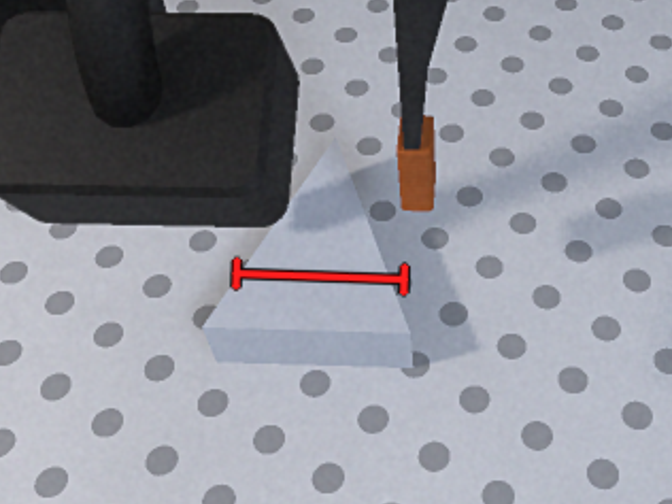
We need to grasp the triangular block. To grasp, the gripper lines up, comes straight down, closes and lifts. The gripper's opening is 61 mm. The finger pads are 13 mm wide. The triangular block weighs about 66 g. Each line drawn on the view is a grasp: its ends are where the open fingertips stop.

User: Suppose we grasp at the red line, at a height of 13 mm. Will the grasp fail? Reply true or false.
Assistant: false
